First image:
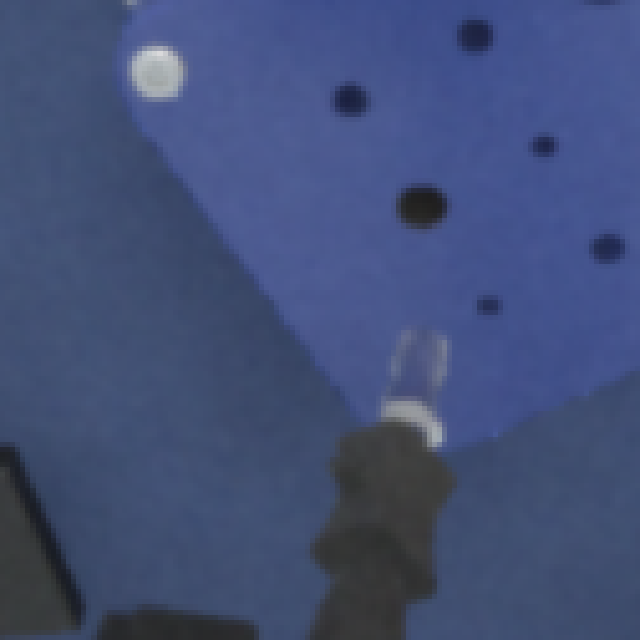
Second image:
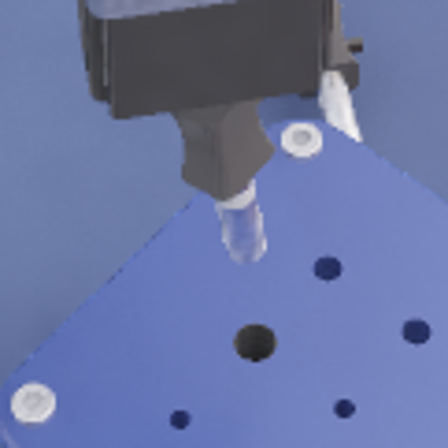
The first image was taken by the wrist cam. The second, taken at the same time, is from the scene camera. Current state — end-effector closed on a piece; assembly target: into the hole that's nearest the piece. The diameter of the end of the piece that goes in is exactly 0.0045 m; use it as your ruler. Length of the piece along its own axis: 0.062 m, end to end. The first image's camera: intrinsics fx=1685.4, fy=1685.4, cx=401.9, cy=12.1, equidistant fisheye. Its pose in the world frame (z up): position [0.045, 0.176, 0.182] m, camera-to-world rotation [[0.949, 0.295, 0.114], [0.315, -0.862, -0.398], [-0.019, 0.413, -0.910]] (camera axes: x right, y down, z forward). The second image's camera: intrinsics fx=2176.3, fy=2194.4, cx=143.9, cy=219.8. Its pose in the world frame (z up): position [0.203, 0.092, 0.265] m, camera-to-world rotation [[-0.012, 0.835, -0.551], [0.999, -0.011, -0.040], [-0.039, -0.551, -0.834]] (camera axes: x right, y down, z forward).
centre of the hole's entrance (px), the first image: (422, 207)
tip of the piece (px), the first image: (423, 345)
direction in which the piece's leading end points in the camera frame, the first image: [0.15, -0.49, 0.86]
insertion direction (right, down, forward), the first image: [0.02, -0.41, 0.91]
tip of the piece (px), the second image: (246, 248)
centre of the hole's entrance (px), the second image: (255, 342)
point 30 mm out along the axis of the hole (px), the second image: (256, 201)
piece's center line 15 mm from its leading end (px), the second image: (227, 161)
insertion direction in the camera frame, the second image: [0.04, 0.55, 0.83]
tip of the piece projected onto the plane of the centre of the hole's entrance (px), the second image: (246, 347)
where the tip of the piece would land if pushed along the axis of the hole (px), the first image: (425, 217)
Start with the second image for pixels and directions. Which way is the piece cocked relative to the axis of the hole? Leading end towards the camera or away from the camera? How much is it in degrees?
towards, 5°
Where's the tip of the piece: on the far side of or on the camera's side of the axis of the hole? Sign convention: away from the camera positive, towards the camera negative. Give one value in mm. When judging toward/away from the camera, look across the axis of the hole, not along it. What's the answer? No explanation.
-0.7
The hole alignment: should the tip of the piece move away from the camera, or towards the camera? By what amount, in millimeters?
away, 0.7 mm
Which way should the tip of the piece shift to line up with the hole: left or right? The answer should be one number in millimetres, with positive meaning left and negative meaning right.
-1.0
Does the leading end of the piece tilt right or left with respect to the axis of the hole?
right
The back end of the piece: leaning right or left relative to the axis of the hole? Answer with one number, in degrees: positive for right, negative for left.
-8
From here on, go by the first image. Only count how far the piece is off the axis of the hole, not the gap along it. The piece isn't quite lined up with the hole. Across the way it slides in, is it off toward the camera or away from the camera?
away
